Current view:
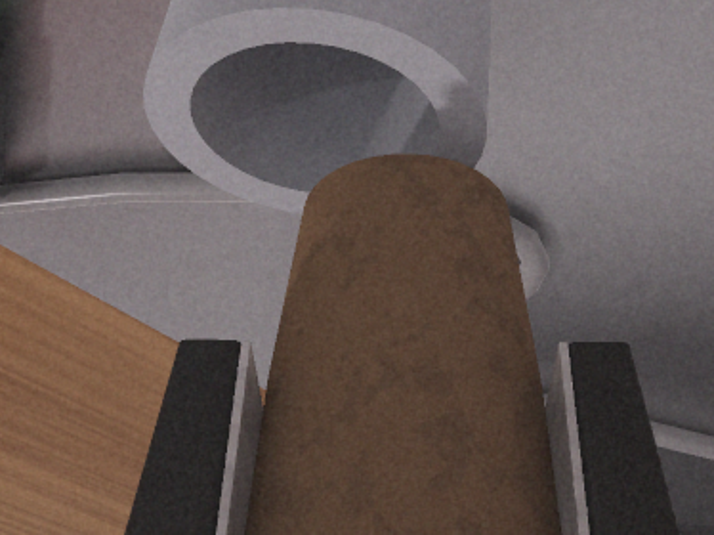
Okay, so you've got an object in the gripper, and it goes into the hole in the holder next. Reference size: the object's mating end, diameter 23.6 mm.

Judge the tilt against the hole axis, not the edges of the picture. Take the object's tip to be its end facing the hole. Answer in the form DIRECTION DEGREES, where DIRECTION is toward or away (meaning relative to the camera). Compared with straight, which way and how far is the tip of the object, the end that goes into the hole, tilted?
away 3
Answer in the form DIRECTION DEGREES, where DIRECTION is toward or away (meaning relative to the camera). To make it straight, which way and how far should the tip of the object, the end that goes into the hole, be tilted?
toward 3
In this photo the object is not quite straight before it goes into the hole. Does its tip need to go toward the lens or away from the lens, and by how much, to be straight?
Toward the lens, 3°
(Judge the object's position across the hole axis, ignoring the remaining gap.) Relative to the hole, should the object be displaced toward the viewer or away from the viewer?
Toward the viewer
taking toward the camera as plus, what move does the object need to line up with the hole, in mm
+6.1 mm
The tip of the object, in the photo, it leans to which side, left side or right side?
left
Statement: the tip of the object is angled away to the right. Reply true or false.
false
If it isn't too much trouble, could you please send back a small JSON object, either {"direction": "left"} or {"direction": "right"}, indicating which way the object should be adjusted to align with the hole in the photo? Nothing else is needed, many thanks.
{"direction": "left"}
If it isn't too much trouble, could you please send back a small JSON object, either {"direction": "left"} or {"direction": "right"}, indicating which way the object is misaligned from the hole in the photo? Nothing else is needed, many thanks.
{"direction": "right"}
